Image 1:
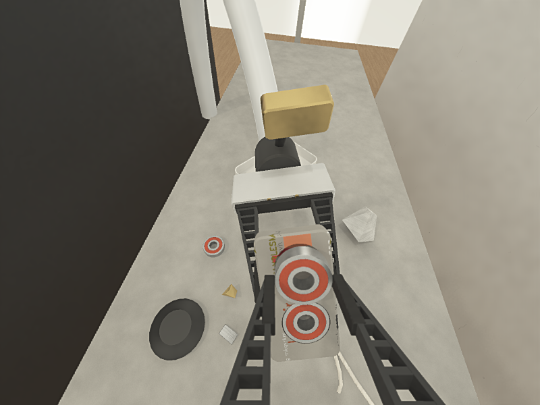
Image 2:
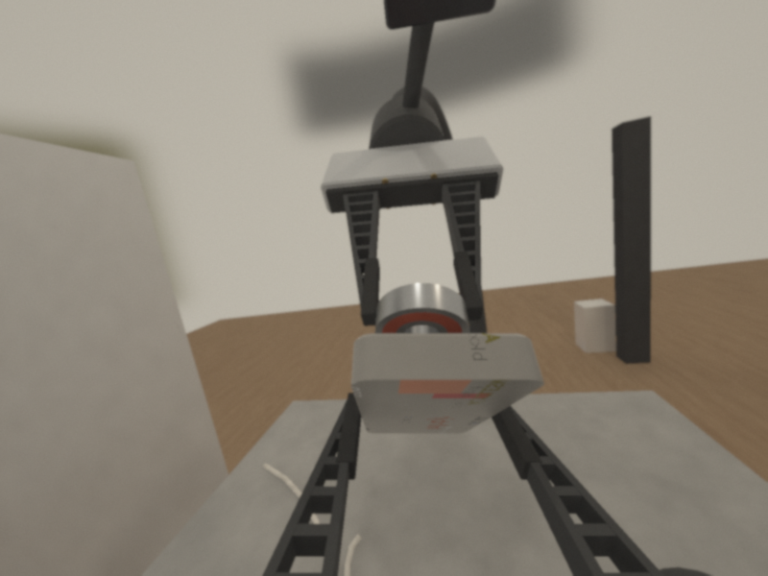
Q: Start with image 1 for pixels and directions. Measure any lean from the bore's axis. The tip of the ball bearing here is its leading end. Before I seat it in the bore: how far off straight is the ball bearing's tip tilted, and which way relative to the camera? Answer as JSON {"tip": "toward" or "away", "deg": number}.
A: {"tip": "toward", "deg": 5}
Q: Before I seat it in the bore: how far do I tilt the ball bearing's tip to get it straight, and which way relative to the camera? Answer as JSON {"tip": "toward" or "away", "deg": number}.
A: {"tip": "away", "deg": 5}
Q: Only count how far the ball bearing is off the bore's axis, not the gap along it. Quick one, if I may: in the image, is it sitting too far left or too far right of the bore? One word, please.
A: right
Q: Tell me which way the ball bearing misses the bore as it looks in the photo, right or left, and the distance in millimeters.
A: Right, 1 millimeter
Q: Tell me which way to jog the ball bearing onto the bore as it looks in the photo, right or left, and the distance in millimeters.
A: Left, 1 millimeter
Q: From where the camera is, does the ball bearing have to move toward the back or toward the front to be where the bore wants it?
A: back
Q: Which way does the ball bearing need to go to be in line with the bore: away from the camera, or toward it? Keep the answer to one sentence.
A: It needs to go away from the camera.
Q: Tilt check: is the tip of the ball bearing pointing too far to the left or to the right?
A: right
